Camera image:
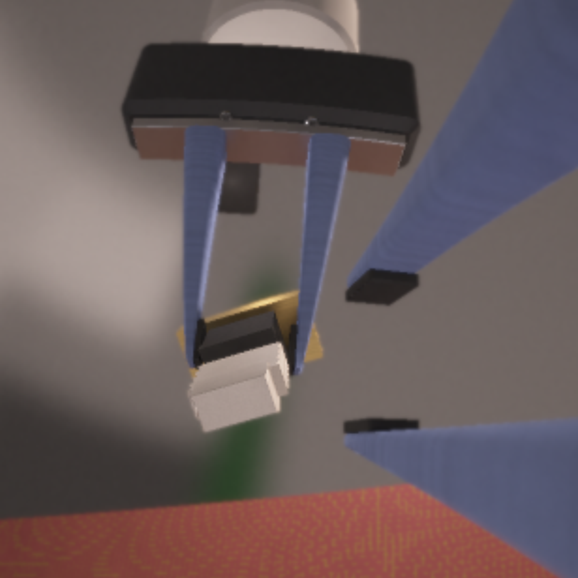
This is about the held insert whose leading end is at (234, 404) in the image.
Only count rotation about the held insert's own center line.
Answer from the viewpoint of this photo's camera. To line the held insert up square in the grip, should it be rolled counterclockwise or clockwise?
clockwise

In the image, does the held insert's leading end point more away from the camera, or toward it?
toward

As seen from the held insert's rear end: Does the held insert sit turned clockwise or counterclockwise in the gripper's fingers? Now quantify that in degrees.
clockwise, 21°

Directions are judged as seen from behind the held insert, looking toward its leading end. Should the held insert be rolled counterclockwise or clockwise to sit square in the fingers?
counterclockwise

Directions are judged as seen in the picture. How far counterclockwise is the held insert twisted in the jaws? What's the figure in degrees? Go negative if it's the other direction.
21
